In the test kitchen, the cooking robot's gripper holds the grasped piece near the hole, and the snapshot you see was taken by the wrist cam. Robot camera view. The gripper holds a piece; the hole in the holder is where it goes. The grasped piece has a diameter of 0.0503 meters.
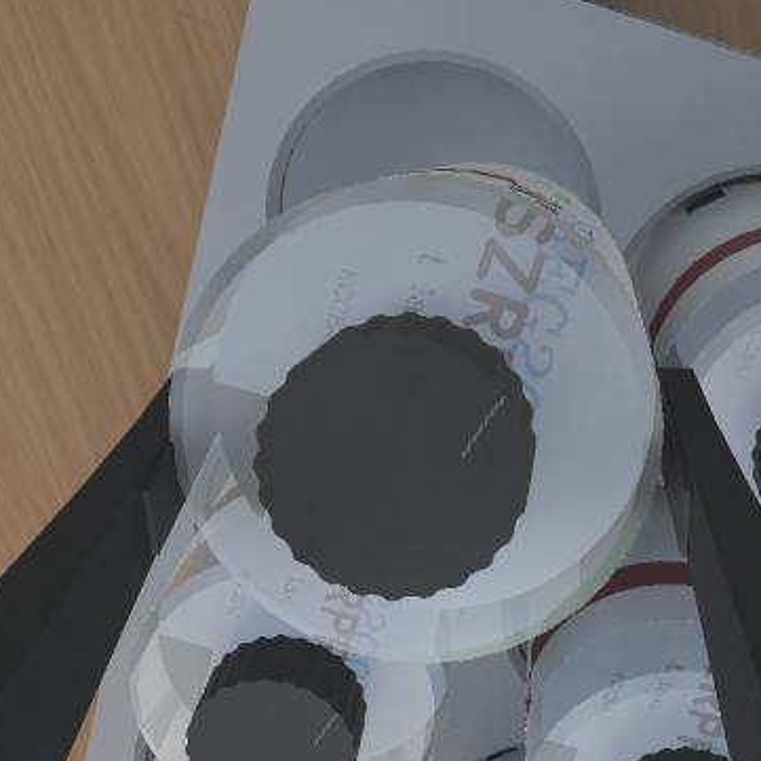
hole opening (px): (433, 224)
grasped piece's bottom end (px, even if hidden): (484, 313)
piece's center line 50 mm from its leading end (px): (451, 368)
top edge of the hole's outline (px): (429, 61)
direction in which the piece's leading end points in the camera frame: [0.06, -0.23, 0.97]
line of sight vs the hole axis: 13°
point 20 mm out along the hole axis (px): (423, 250)

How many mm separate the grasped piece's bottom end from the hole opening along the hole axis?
Hard to tell when looking along the axis: about 3 to 26 mm. A side view would help.
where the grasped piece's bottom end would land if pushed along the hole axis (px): (489, 278)

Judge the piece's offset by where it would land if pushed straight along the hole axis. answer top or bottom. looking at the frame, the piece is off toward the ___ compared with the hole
bottom

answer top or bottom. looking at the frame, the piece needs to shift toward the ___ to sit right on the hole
top

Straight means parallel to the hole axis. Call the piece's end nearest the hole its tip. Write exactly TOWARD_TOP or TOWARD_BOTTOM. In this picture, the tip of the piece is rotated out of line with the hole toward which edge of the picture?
TOWARD_BOTTOM

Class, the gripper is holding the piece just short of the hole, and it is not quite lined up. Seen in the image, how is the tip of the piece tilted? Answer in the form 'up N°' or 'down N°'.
down 8°

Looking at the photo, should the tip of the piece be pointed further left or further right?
It should be pointed further left.

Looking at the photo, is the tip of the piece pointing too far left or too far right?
It's pointing too far right.
